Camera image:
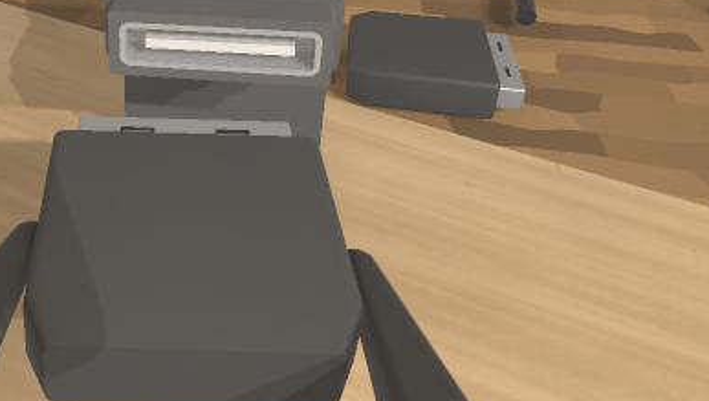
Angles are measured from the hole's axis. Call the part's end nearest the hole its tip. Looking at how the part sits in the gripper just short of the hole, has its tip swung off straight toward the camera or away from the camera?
Its tip has swung 2° toward the camera.
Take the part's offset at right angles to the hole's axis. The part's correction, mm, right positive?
3.7 mm
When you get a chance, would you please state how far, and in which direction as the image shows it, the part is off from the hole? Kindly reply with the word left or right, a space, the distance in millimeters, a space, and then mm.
left 3.7 mm
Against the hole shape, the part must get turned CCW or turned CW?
CCW
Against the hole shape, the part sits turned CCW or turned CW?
CW
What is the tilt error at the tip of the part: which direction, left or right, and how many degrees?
Left, 7°
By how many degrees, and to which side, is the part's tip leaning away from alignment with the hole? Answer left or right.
7 degrees, left
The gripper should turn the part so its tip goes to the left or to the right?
So the tip goes to the right.
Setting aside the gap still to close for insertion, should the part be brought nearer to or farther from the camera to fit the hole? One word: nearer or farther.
nearer
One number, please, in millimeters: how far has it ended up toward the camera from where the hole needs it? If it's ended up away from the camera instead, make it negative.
-5.3 mm
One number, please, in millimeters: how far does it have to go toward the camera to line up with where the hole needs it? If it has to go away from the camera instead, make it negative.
+5.3 mm
